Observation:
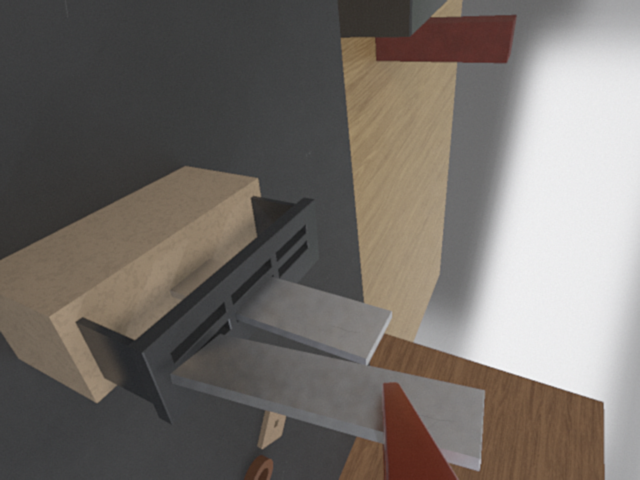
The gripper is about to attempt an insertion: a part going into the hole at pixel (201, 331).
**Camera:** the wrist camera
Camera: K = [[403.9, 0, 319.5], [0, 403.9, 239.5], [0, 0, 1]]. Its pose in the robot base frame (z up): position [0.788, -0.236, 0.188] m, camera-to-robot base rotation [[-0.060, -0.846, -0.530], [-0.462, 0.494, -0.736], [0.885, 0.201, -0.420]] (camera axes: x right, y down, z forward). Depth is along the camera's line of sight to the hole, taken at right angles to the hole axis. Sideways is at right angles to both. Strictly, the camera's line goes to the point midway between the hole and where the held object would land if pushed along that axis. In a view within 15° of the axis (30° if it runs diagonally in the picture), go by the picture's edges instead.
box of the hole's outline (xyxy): [170, 301, 227, 363]
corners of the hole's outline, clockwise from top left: (170,353), (224,301), (227,312), (174,363)
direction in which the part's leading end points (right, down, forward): [-0.92, -0.09, 0.38]
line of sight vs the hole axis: 53°
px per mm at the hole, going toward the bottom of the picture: 2.8
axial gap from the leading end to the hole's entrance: 2.4 mm
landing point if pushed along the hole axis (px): (192,354)

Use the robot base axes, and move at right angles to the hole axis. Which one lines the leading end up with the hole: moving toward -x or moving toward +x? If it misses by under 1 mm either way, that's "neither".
+x

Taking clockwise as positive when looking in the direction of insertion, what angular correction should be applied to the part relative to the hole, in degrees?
-14°

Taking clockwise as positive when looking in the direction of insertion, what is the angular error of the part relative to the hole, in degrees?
14°

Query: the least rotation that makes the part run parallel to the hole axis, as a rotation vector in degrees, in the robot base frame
[-6, -4, 0]

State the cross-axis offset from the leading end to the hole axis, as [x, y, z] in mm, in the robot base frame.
[5.9, -6.6, 0.0]

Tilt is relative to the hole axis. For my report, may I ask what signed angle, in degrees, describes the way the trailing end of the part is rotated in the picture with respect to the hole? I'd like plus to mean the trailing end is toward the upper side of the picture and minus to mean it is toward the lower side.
+7°

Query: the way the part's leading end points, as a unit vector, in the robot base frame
[-0.08, 0.10, -0.99]
